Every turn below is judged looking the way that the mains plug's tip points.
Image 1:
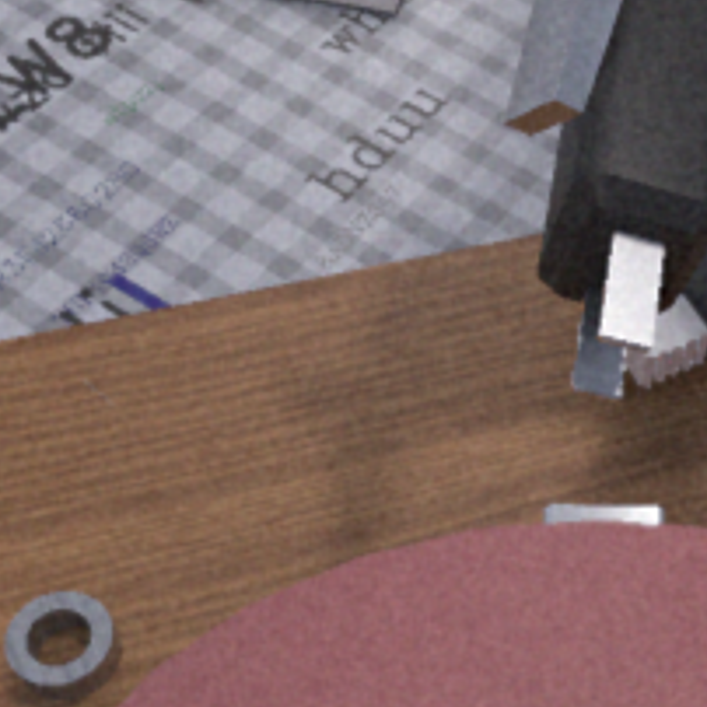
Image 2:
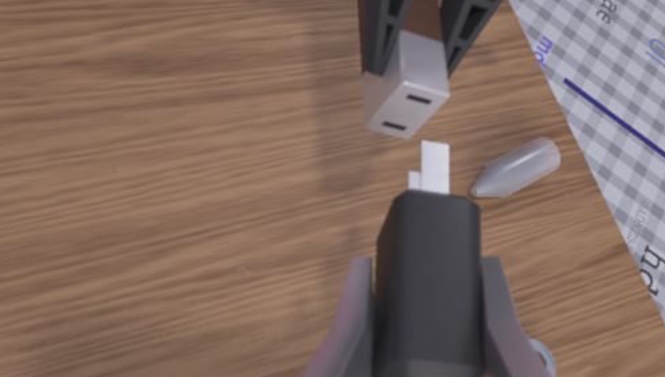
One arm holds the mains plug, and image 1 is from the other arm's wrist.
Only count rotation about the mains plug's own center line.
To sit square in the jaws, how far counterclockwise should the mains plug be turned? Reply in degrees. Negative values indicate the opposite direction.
14

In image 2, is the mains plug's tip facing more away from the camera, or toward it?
away
